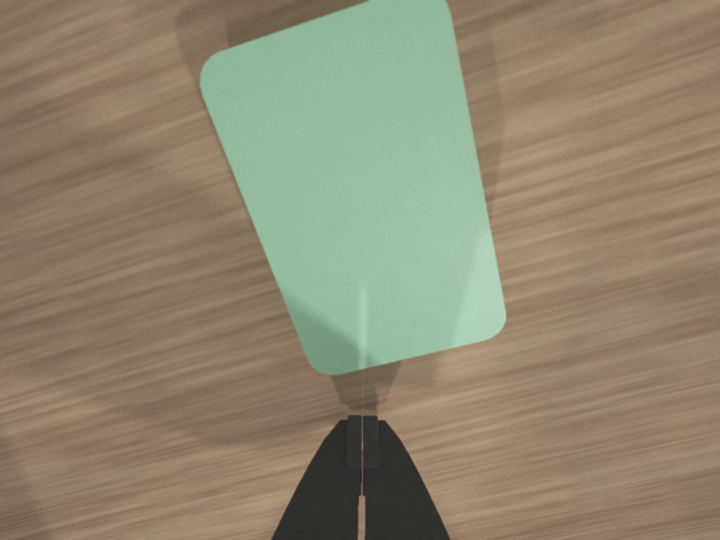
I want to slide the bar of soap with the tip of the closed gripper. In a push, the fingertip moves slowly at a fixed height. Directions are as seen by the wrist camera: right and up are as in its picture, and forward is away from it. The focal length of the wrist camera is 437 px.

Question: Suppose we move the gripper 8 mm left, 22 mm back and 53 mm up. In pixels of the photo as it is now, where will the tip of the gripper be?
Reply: (336, 273)

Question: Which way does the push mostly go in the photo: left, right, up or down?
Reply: up

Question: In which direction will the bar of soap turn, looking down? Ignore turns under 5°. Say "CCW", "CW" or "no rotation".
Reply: CW
